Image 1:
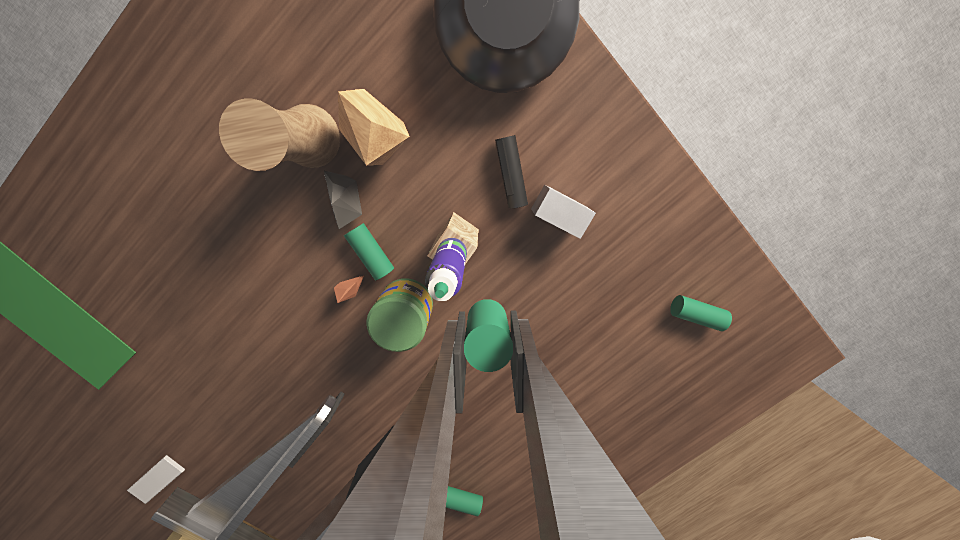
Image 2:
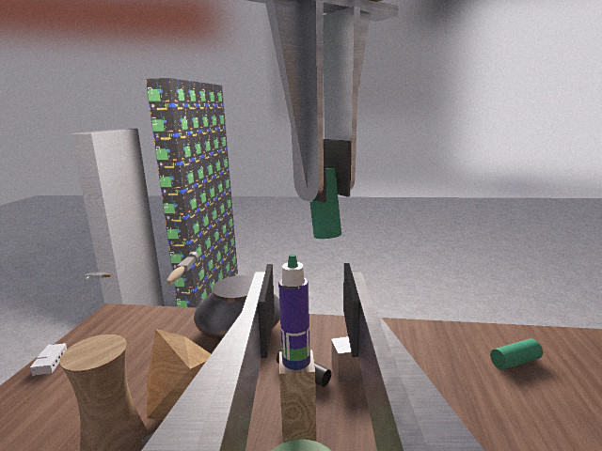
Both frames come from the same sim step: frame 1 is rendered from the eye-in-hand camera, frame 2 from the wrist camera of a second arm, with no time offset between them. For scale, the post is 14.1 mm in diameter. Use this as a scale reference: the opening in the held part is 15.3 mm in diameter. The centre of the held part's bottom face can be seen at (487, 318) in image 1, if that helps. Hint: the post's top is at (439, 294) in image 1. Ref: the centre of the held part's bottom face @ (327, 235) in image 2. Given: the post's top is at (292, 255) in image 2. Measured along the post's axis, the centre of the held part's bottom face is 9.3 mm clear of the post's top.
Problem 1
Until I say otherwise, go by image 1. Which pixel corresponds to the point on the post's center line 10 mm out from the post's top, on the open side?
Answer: (437, 302)
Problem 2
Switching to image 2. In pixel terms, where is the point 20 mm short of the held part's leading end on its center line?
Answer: (324, 203)
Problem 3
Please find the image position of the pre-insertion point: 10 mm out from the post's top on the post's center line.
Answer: (291, 239)
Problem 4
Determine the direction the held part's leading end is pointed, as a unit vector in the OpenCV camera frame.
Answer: [0.12, 0.98, 0.17]
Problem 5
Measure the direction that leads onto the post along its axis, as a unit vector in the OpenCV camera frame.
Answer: [0.03, 0.96, 0.29]
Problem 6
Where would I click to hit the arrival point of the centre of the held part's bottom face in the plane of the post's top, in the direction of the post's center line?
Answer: (327, 249)
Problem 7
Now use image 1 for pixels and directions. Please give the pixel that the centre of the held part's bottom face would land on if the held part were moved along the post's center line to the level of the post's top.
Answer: (486, 310)
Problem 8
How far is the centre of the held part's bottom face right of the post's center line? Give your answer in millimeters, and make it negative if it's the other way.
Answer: 22.8
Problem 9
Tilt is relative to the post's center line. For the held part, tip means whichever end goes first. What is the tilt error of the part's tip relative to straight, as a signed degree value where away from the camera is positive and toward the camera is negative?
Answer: +9°
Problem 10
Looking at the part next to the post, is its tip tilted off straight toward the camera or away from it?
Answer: Its tip is tilted off away from the camera.
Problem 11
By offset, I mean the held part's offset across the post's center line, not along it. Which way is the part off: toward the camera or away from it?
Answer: Away from the camera, 4.8 mm.
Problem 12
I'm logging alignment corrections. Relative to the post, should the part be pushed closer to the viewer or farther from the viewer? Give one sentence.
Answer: It should be pushed closer to the viewer.
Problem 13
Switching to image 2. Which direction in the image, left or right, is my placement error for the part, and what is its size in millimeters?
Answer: Right, 22.0 mm
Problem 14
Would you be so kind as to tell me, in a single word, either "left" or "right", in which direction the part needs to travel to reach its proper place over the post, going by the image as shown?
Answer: left
